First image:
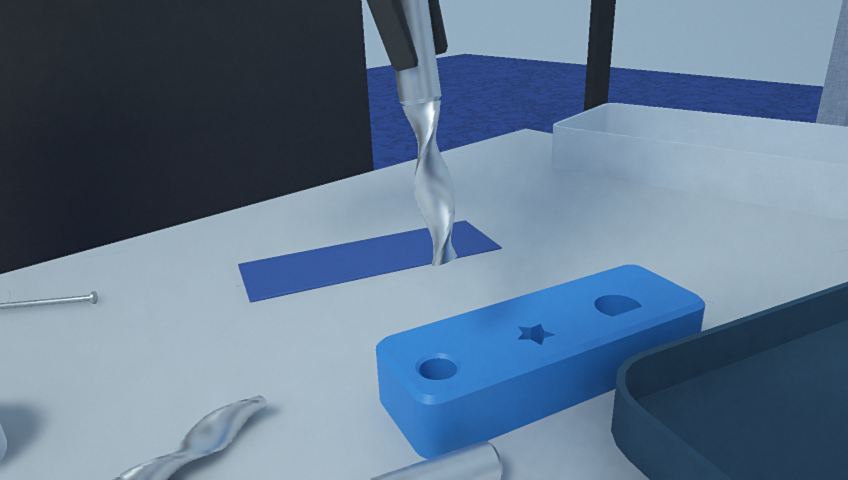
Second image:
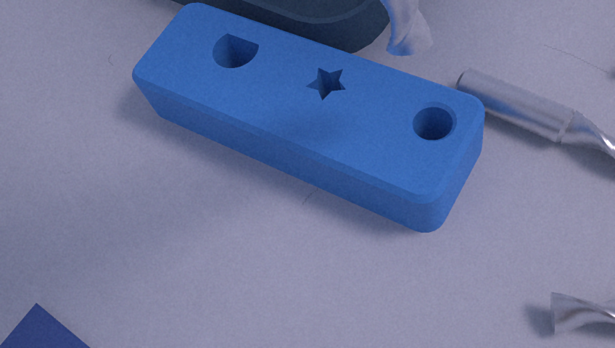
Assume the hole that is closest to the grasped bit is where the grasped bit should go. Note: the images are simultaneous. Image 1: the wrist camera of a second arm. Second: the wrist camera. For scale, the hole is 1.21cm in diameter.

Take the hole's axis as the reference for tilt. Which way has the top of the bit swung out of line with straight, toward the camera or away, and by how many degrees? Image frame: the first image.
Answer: Away from the camera, 10.7°

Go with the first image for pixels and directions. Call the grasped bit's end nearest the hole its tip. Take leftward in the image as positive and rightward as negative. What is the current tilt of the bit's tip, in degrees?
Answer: -6.7°

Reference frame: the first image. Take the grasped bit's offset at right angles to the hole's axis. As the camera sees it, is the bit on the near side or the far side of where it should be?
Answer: the far side

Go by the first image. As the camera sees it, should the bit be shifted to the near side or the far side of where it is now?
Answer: the near side

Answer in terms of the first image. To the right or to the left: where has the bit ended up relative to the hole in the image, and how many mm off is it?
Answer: To the right, 3.0 mm

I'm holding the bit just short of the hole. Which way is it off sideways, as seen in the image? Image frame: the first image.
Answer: Right.

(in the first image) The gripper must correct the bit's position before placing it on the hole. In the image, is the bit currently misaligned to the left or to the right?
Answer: To the right
